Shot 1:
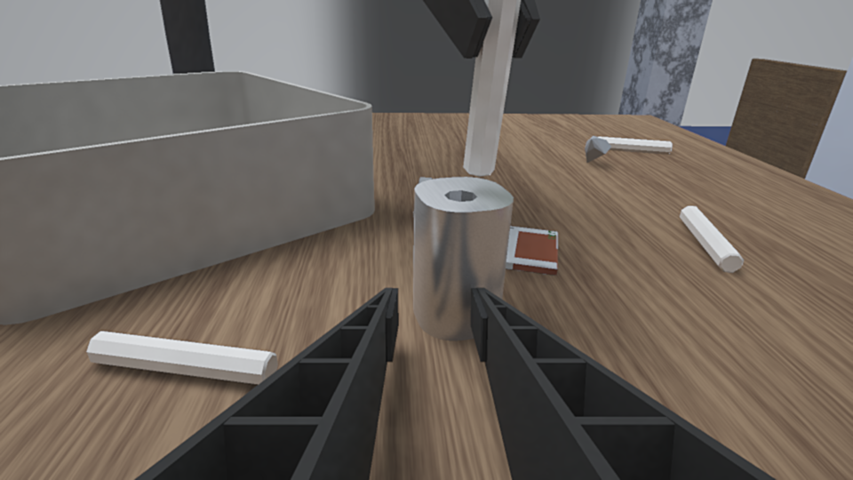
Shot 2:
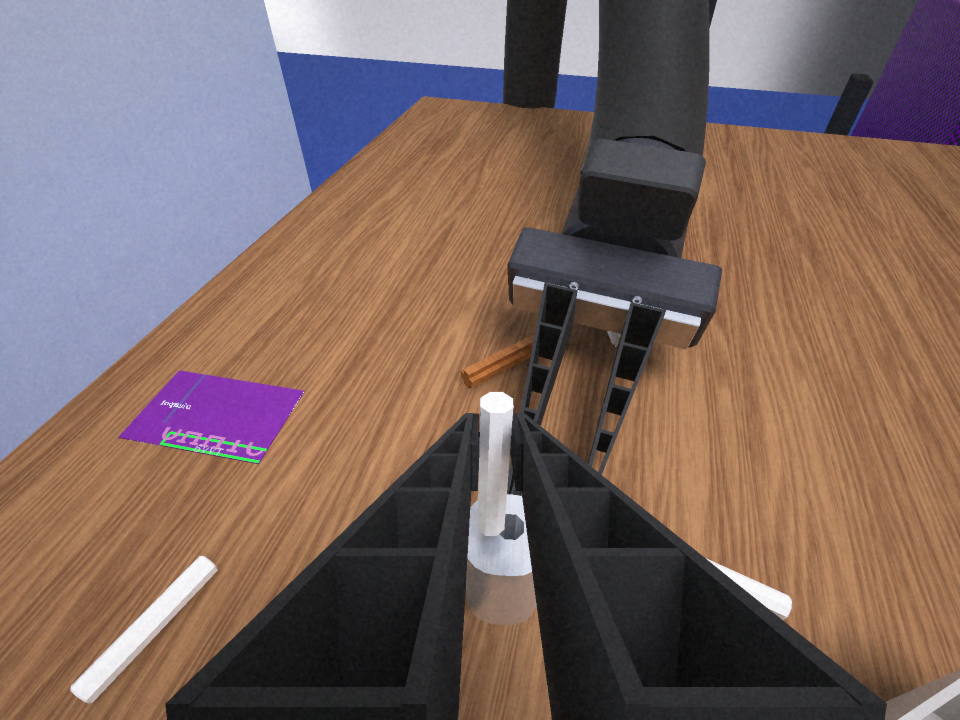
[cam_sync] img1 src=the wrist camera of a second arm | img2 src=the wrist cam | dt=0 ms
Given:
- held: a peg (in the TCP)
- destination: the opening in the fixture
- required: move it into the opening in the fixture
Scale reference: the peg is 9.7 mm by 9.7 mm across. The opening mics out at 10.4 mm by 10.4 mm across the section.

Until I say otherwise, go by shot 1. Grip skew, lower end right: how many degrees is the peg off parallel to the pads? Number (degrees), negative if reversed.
1
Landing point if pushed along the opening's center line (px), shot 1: (477, 190)
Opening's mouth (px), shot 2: (510, 526)
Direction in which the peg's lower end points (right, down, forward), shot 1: [-0.06, 0.82, 0.58]
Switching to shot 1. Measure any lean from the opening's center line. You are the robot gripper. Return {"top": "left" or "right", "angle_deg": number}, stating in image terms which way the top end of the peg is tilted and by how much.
{"top": "right", "angle_deg": 3}
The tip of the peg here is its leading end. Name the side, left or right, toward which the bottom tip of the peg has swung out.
left
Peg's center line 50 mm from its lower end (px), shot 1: (500, 9)
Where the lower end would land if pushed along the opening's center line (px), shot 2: (490, 535)
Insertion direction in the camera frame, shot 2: [-0.01, 0.72, 0.70]
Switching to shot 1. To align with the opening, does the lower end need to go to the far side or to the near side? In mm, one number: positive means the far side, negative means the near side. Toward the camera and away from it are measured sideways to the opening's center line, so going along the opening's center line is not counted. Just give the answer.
-6
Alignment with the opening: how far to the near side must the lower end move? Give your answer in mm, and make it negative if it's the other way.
6
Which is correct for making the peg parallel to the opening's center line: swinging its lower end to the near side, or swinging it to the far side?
Near side
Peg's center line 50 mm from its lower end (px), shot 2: (495, 423)
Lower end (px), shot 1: (478, 170)
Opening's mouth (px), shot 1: (460, 195)
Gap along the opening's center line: 7 mm
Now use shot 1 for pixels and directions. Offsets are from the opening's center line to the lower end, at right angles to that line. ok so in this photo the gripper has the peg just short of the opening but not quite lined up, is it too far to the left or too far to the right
too far to the right
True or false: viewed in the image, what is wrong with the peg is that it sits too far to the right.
True
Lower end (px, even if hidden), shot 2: (490, 525)
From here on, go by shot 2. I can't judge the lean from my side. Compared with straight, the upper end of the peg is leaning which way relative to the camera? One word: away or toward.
away
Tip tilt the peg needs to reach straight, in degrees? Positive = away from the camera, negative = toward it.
+9°
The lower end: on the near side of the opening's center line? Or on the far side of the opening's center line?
Near side
